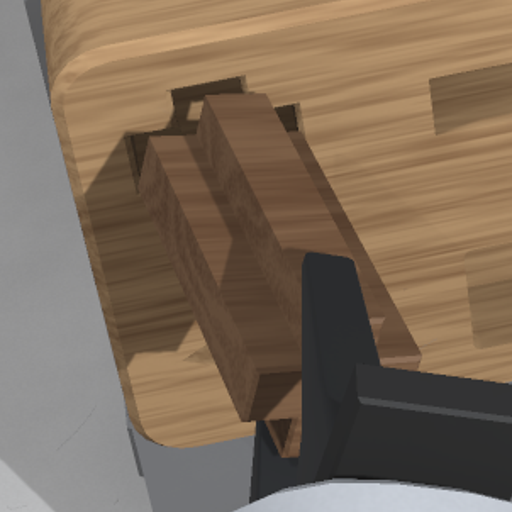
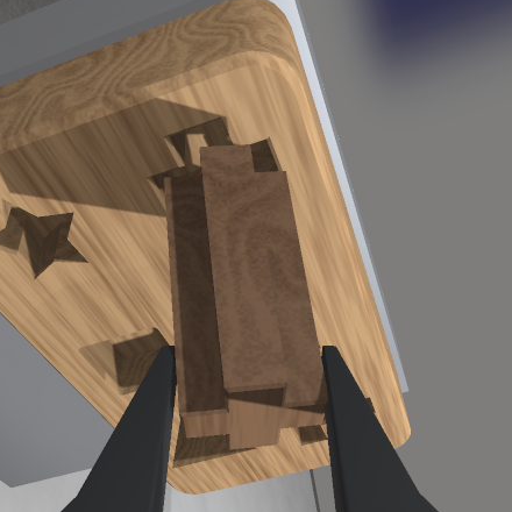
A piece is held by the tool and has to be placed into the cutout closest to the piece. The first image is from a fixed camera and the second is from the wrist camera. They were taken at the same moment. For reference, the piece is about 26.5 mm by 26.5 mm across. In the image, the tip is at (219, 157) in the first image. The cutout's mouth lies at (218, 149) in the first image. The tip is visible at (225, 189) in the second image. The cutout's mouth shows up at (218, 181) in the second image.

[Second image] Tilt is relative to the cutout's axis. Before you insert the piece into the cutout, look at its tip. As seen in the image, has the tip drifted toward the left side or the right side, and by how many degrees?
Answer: The left side, 3.8 degrees
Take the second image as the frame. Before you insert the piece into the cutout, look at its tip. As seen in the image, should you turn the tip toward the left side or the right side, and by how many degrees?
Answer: The right side, 3.8 degrees
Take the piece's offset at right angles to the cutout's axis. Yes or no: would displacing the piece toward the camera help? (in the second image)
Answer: No
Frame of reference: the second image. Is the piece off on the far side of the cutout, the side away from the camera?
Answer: No
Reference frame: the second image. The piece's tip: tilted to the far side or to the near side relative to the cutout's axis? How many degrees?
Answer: near side, 9.8 degrees
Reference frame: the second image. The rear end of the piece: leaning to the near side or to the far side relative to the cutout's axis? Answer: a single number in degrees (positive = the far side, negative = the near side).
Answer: +9.8
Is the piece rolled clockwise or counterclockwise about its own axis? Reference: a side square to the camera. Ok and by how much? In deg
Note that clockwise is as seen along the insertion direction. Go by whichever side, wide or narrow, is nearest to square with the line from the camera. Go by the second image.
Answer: clockwise, 4.2 degrees
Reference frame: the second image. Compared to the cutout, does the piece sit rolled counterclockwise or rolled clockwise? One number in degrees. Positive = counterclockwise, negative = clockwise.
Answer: -20.2
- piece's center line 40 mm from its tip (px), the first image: (296, 315)
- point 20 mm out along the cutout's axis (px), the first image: (232, 230)
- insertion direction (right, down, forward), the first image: [-0.19, -0.60, 0.78]
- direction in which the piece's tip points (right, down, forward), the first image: [-0.36, -0.55, 0.75]
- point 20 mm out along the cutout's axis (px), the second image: (219, 238)
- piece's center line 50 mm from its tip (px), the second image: (250, 387)
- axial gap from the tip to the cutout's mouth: 4.0 mm
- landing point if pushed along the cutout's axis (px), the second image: (225, 178)
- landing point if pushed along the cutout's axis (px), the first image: (216, 141)
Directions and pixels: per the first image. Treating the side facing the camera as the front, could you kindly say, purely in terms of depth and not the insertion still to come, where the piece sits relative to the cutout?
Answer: In front of it
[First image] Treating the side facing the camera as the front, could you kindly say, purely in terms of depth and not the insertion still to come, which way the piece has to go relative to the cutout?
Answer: Toward the back
